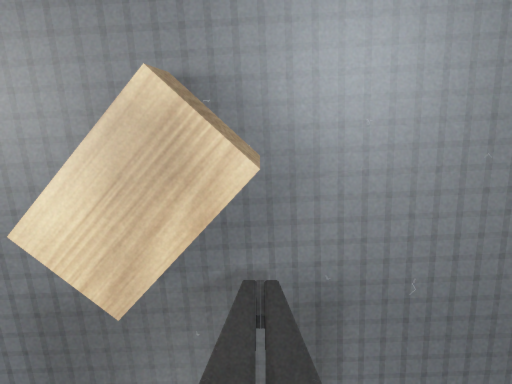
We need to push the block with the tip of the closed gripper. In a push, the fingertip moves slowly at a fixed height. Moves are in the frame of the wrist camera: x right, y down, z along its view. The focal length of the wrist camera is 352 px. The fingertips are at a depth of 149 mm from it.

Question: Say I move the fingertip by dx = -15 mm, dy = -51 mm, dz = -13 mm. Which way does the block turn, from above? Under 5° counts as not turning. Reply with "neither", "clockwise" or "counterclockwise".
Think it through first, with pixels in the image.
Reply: The push goes from [260, 286] to [222, 162].
In the image, it goes mostly up.
The center of mass is at [144, 192].
The push's line passes right of the center of mass.
Pushing up, right of the center of mass, turns it counterclockwise.
Answer: counterclockwise
